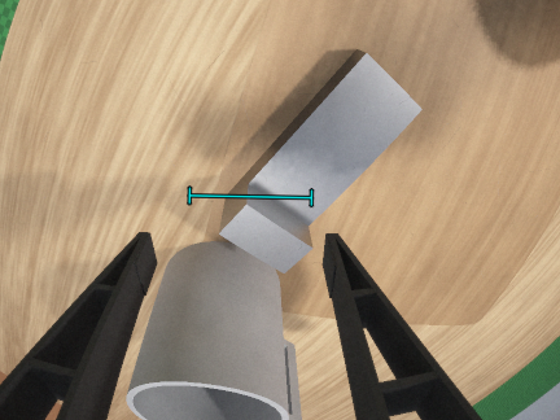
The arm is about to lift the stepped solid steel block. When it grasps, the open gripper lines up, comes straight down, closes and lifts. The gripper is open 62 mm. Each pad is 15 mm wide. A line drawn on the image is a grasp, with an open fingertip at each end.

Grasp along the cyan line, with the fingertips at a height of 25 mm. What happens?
It slips out as the fingers close.
